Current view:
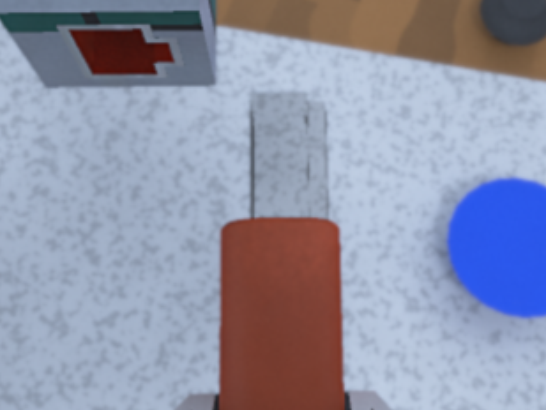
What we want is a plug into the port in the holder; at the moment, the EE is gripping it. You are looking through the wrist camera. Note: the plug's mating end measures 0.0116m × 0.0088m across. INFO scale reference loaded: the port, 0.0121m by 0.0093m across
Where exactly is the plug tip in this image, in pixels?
[279, 107]

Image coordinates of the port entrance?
[115, 52]

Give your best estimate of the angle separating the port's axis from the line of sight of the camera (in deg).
68°

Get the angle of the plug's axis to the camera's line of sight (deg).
70°

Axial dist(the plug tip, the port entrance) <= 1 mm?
yes

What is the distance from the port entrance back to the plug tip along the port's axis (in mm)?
0.2 mm

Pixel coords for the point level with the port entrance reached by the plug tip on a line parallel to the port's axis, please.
[279, 106]

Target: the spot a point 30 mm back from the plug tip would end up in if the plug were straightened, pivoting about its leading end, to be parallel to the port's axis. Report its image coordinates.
[281, 362]

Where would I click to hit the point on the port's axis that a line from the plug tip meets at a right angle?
[115, 54]

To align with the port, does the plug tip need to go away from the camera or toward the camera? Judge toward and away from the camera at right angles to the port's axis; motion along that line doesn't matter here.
toward
